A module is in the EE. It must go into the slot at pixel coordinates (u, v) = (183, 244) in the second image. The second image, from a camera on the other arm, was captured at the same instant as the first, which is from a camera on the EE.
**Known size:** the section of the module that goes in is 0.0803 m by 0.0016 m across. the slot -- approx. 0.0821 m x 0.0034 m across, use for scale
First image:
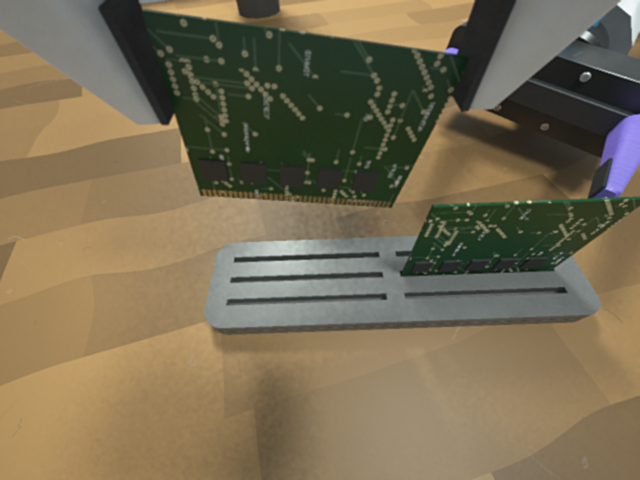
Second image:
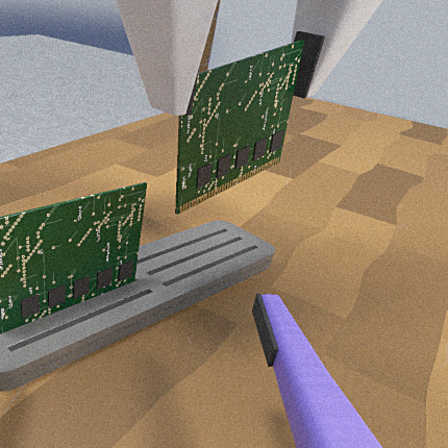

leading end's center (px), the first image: x=300, y=201
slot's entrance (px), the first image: x=306, y=299
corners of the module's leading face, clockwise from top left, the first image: x=205, y=193, x=387, y=205, x=387, y=207, x=205, y=196
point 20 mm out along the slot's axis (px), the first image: x=303, y=281
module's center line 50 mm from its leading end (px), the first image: x=314, y=78
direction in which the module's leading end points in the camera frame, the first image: [-0.13, 0.56, 0.82]
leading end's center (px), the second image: x=231, y=186
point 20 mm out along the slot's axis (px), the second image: x=189, y=215
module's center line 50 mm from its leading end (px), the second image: x=244, y=83
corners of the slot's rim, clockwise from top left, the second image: x=131, y=261, x=224, y=228, x=228, y=230, x=135, y=264
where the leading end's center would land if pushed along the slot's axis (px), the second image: x=212, y=263
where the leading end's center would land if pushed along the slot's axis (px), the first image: x=307, y=258
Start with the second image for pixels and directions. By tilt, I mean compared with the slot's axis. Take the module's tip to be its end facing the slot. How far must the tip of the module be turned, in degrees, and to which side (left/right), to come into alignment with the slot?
6 degrees, left
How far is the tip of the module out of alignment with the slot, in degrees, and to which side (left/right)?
6 degrees, right
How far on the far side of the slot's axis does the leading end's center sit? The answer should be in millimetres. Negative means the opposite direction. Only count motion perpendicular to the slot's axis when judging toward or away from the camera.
-15.0
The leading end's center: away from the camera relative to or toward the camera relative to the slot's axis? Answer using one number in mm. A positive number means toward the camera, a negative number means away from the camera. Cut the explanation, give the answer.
15.0
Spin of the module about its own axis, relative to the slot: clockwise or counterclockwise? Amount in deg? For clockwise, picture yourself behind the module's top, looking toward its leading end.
counterclockwise, 1°
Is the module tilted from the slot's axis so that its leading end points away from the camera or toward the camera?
away
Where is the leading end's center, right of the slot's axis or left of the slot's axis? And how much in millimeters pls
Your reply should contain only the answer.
right, 19.1 mm
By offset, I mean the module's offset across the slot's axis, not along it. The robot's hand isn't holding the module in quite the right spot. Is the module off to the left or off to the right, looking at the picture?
It's off to the right.
